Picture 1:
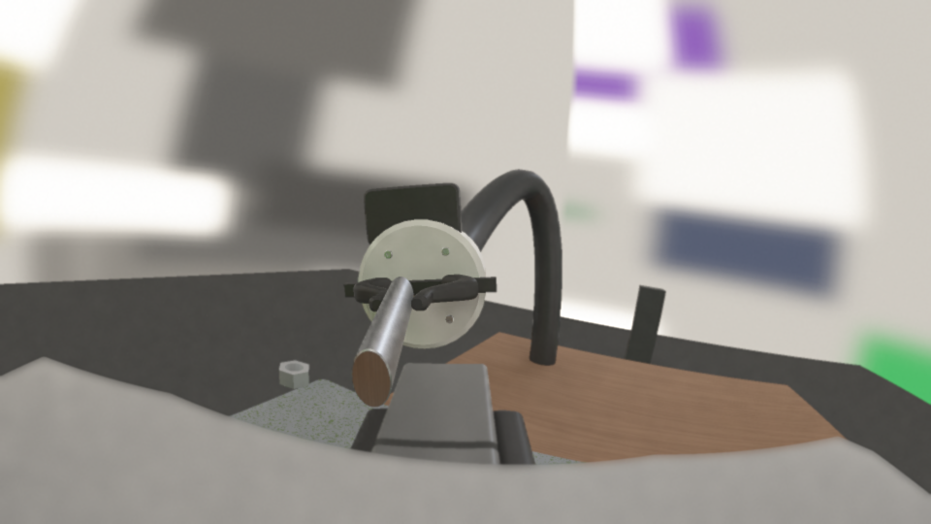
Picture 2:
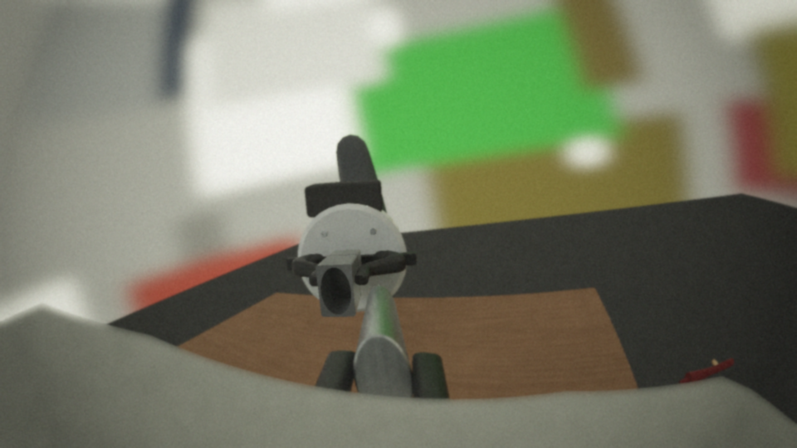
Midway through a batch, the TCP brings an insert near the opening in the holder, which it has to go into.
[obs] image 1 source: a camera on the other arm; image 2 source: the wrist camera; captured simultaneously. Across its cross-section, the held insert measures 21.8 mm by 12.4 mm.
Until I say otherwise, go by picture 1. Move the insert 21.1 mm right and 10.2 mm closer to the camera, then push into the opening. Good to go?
Not yet. Swing the insert's rear end 4.4 degrees right and 6.2 degrees farther from the camera, pivoting on its tip. Turn it 5.3 degrees clockwise, as seen from its rear end. Then make that move, and slide it straight in.
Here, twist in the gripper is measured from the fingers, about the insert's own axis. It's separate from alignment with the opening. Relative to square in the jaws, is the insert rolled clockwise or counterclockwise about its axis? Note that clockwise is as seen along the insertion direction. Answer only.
Counterclockwise
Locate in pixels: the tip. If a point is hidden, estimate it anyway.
[371, 380]
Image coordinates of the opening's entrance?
[446, 416]
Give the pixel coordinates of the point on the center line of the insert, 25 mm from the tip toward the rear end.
[385, 339]
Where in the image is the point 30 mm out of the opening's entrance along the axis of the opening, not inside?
[451, 361]
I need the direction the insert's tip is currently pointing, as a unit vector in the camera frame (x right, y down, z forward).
[0.04, 0.28, -0.96]
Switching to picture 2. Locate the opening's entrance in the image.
[335, 291]
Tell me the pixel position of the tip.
[381, 310]
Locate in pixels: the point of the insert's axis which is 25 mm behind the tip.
[382, 327]
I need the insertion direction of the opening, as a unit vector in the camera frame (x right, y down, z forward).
[-0.03, -0.07, 1.00]
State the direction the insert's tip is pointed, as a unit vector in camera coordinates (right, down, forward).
[-0.06, 0.06, 1.00]
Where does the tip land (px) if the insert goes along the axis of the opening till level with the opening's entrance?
[382, 295]
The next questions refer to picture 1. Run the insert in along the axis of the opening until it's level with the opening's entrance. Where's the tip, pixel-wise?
[350, 419]
